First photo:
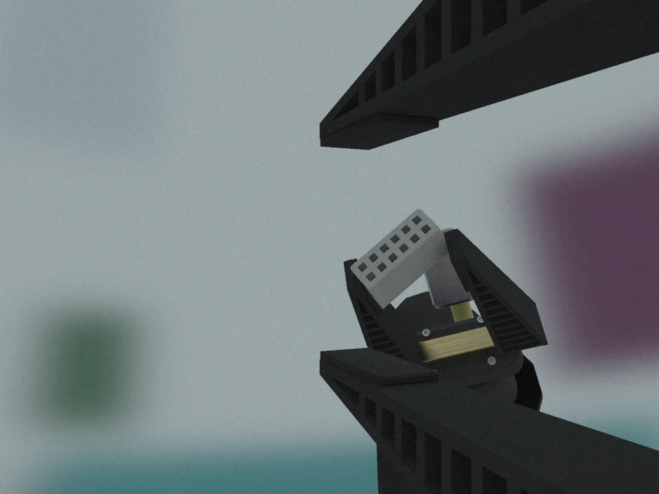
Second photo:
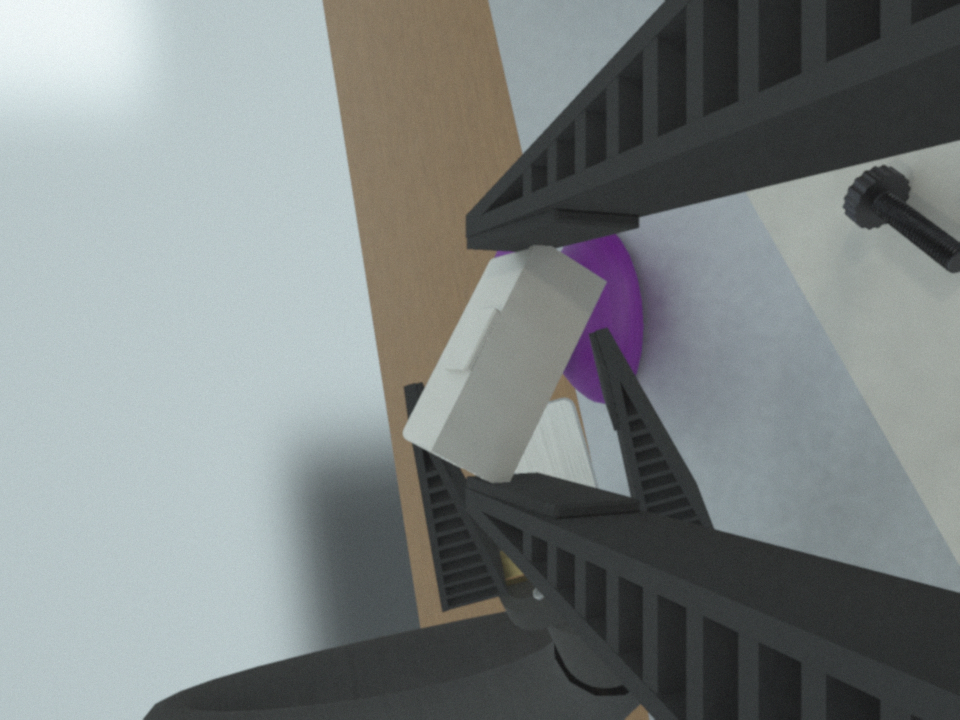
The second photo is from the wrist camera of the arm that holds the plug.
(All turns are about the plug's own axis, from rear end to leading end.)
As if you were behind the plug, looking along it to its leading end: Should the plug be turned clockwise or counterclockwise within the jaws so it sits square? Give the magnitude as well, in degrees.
counterclockwise, 28.2 deg
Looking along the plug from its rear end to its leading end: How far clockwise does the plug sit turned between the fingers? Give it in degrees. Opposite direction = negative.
28.2
